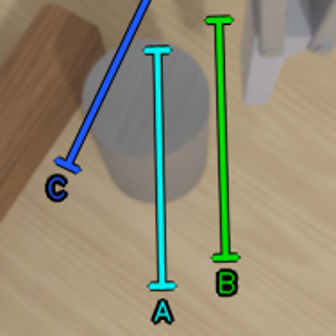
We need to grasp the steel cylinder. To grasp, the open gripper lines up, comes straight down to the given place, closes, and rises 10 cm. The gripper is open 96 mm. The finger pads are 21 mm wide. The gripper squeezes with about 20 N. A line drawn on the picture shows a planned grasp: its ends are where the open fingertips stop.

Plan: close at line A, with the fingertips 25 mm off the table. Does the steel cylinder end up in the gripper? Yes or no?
Yes
